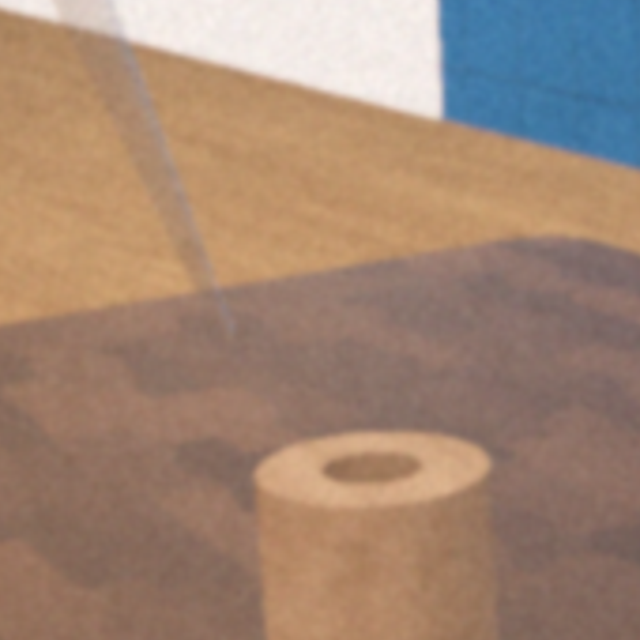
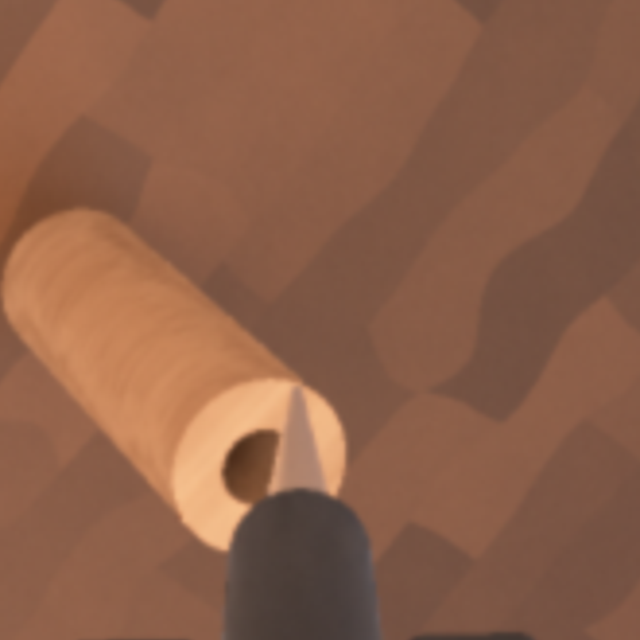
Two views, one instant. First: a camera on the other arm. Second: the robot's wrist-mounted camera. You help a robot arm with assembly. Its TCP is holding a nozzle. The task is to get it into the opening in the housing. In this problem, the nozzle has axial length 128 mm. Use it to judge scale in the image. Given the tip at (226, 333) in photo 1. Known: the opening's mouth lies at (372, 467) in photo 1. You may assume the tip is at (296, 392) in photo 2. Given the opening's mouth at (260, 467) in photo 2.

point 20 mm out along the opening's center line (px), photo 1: (358, 215)
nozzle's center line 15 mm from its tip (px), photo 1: (157, 171)
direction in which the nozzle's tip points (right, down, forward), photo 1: [0.29, 0.79, 0.54]
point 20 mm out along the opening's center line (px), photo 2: (337, 545)
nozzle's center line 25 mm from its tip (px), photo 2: (297, 457)
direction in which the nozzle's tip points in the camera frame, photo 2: [0.03, -0.30, 0.95]
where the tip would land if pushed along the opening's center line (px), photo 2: (257, 357)
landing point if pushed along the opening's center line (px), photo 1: (236, 459)
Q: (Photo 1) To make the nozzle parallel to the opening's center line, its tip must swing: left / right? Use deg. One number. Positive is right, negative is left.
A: -16
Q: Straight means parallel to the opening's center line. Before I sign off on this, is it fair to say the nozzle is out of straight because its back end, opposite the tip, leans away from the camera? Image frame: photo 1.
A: No
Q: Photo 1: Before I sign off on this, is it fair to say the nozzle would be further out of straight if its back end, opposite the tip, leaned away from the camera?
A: No
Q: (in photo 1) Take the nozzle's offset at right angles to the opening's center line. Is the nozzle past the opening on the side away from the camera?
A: Yes
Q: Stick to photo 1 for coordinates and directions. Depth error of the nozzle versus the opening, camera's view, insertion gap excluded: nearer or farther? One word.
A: farther
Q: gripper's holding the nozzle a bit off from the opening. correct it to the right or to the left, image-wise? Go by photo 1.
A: to the right
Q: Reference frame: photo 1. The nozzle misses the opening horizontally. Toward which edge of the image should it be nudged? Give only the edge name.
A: right
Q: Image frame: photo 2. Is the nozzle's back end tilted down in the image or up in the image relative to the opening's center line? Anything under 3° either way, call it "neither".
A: up
